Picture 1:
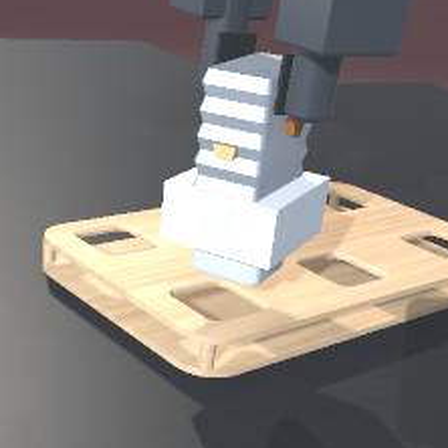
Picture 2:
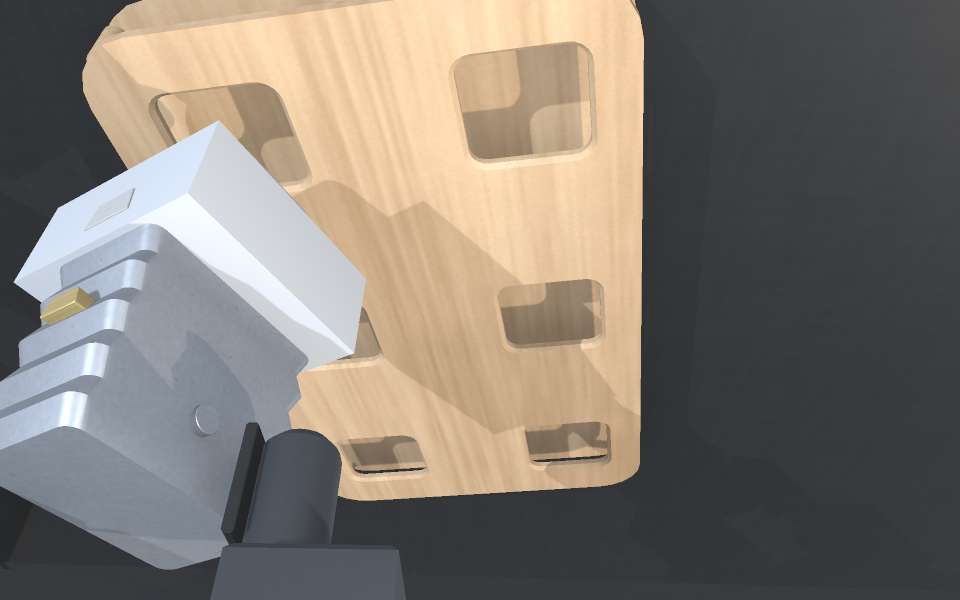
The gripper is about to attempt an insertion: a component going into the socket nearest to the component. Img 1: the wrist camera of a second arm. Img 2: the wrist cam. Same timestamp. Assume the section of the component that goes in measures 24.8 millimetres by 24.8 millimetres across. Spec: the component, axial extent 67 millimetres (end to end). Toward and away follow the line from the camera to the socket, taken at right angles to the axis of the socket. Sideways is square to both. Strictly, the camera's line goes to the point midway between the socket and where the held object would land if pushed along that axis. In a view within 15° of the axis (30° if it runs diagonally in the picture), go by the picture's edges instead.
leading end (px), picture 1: (237, 267)
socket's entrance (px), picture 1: (218, 299)
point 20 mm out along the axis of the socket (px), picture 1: (227, 244)
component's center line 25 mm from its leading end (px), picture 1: (247, 196)
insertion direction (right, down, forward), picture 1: [-0.08, 0.88, 0.47]
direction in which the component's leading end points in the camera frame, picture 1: [-0.05, 0.87, 0.49]
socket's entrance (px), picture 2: (233, 145)
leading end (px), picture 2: (232, 205)
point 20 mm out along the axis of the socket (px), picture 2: (210, 211)
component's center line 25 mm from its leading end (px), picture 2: (200, 294)
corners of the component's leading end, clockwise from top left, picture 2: (146, 186), (237, 138), (315, 223), (228, 262)
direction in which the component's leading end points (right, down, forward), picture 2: [0.01, -0.72, 0.69]
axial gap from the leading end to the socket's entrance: 10.9 mm
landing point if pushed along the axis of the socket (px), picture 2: (244, 170)
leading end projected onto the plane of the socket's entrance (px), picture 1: (233, 295)
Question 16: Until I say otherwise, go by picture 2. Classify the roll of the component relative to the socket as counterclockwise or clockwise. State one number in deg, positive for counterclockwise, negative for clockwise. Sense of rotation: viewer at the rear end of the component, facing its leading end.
+21
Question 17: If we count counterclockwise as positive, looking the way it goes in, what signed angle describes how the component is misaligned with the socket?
21°
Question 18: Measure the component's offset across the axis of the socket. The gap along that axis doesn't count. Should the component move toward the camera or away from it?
toward
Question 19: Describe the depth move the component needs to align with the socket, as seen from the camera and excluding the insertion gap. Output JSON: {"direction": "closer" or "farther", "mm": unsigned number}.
{"direction": "closer", "mm": 5.5}
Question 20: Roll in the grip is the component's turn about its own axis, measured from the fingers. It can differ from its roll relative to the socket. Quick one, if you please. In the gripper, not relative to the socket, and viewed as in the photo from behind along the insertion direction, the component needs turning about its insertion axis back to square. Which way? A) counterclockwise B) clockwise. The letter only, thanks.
B
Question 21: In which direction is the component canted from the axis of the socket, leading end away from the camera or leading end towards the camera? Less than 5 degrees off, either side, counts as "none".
none
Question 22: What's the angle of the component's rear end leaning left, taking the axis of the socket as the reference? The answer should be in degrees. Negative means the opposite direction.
+1
